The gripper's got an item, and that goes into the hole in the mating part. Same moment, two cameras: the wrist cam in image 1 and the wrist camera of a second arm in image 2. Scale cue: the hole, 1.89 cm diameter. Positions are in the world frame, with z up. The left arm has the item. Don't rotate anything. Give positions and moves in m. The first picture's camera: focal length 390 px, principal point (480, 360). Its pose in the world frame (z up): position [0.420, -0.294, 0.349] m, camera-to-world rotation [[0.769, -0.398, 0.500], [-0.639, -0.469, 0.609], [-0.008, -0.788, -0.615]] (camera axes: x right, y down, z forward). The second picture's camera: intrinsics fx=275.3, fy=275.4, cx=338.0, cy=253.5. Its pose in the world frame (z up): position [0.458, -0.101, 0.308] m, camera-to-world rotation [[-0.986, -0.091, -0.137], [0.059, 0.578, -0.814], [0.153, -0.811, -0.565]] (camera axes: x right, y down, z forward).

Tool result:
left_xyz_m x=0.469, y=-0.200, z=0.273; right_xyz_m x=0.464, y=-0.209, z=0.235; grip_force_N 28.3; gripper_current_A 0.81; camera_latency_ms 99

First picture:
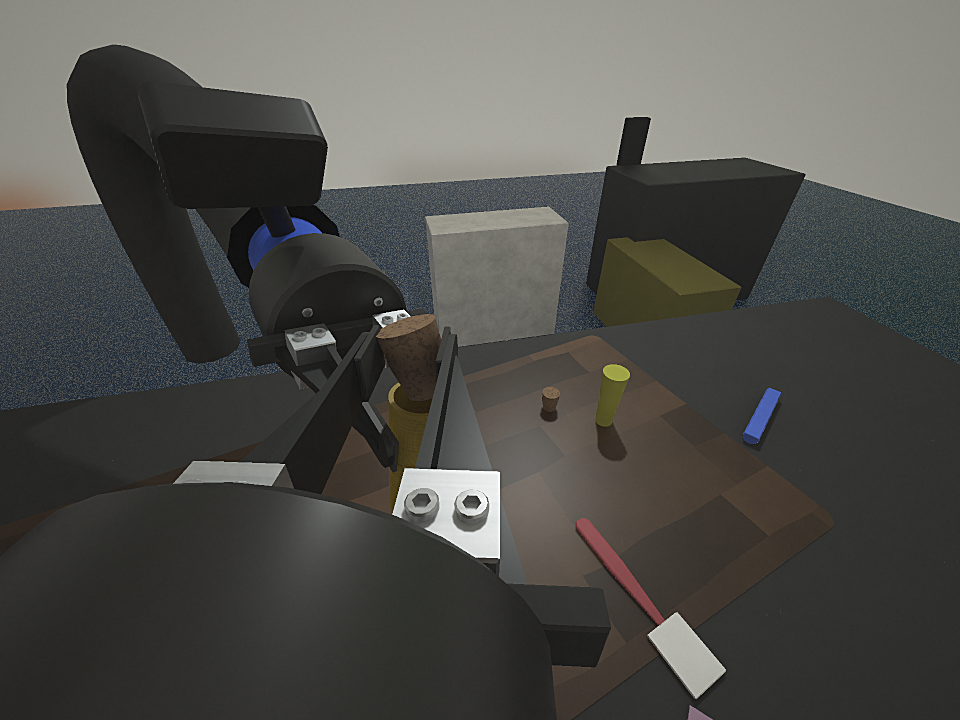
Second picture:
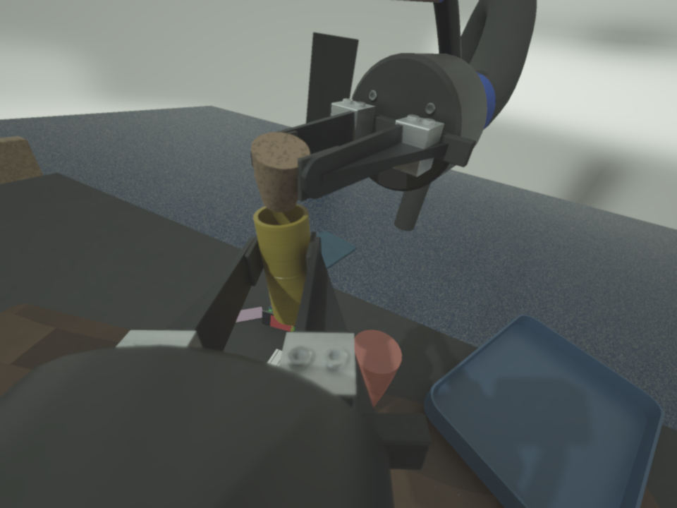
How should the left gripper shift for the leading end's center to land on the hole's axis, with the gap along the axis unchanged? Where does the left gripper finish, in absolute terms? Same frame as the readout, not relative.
x=0.469, y=-0.196, z=0.273
